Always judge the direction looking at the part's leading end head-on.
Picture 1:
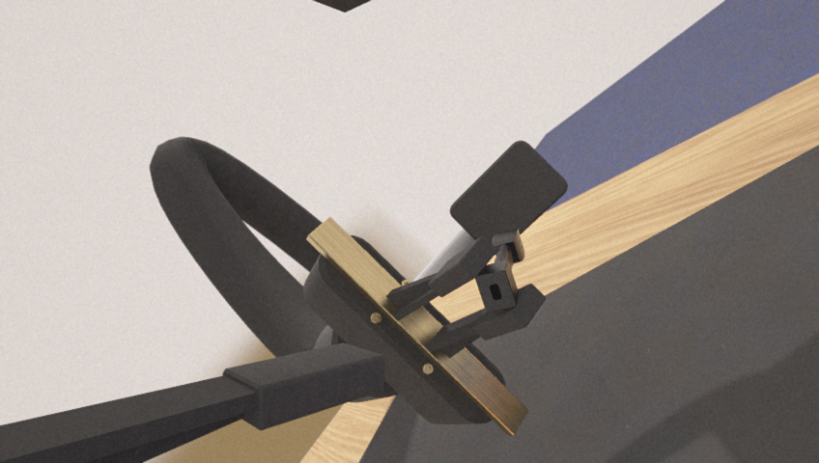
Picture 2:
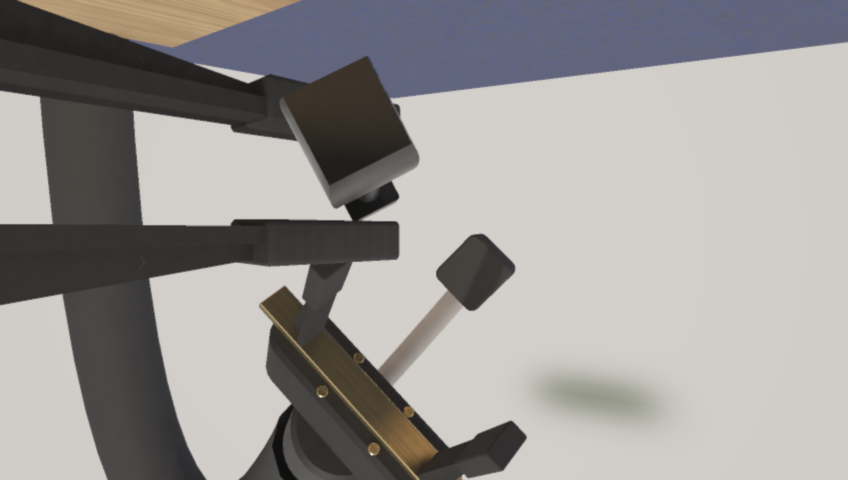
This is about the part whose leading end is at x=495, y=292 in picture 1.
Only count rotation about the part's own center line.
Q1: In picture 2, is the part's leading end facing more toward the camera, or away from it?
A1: away

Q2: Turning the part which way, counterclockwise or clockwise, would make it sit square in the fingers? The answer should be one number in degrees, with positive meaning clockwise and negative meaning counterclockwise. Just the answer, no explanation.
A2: -28

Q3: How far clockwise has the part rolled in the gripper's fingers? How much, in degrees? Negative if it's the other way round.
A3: 28
